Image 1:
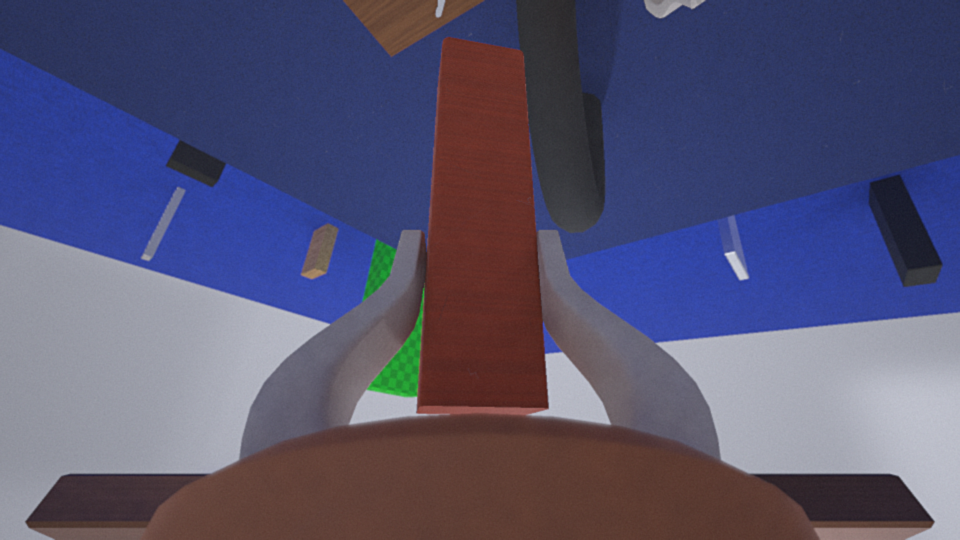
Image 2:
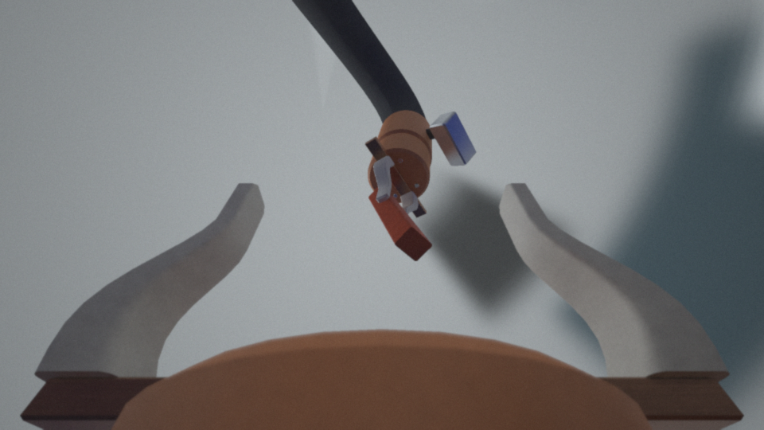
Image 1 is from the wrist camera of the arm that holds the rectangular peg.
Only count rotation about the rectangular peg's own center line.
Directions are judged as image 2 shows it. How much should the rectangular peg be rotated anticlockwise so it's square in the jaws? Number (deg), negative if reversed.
-11
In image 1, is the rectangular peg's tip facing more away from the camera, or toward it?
away
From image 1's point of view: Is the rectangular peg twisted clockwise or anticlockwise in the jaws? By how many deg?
clockwise, 11°
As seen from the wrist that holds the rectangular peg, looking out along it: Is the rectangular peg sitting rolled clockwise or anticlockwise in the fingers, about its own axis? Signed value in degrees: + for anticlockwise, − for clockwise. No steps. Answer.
-11
